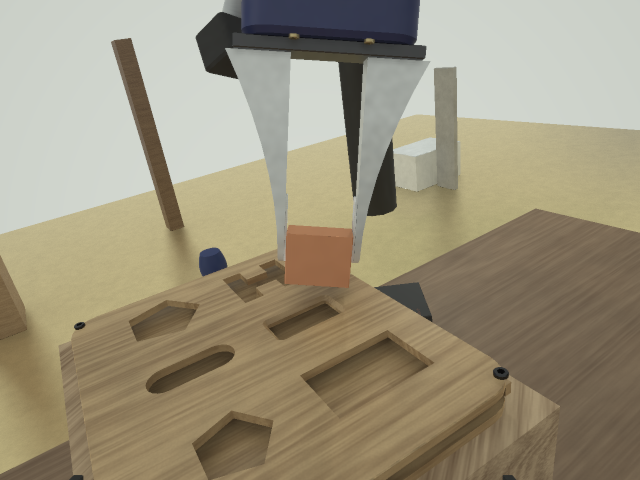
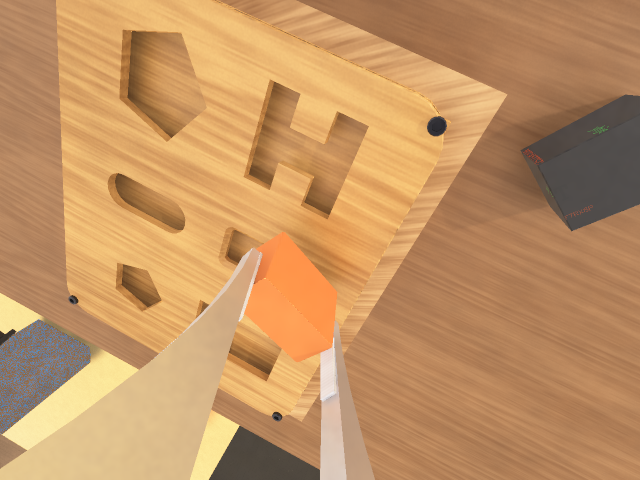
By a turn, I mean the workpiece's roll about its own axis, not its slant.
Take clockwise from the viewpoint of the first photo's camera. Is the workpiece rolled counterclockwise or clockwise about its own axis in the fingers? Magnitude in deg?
5.7° clockwise
